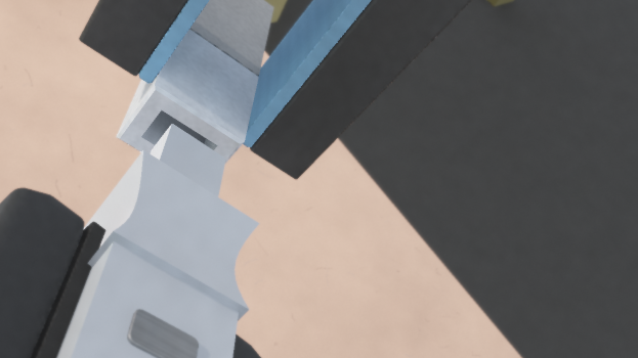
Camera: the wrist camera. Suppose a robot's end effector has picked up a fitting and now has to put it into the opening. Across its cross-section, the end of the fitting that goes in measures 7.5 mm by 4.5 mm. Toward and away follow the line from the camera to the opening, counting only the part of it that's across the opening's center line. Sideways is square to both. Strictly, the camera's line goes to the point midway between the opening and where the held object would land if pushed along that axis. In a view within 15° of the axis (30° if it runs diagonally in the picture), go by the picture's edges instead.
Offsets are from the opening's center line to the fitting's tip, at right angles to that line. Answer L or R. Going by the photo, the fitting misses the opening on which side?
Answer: R
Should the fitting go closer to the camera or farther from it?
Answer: Farther
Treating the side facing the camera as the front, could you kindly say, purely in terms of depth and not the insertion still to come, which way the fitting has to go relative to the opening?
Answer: Toward the back
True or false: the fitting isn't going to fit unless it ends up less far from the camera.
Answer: False
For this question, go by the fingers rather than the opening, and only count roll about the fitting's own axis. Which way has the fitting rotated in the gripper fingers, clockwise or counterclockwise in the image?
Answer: Counterclockwise
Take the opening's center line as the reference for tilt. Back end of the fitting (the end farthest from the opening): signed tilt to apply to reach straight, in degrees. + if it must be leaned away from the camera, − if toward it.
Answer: 6°
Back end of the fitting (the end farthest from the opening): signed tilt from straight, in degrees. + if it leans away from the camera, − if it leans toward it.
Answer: -6°
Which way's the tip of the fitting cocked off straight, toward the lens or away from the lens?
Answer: Away
